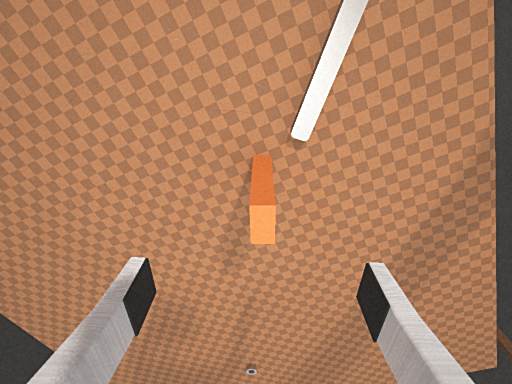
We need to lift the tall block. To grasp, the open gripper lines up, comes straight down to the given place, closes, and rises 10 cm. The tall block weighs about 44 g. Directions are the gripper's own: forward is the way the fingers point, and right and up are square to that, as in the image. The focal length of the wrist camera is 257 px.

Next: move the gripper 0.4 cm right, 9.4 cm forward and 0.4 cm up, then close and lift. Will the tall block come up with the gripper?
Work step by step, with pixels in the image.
Open fingertips: (201, 177) and (325, 180)
Their height above the table: 5.4 cm
Way in: clear.
The fingers overlap it by 3.8 cm from their tips.
Width at the pads: 1.6 cm
Once gripped, the pads press on it head-on.
Weight: about 44 g
Center of mass: (262, 192), 1.3 cm horizontally from the middle of where it's gripped
The pads can hold that.
Answer: Yes.

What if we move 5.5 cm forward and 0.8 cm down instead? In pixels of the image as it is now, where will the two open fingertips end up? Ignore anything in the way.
(185, 220) and (329, 223)

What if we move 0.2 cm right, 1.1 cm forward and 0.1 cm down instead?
(164, 260) and (356, 264)

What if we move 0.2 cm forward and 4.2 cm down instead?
(168, 327) and (342, 331)
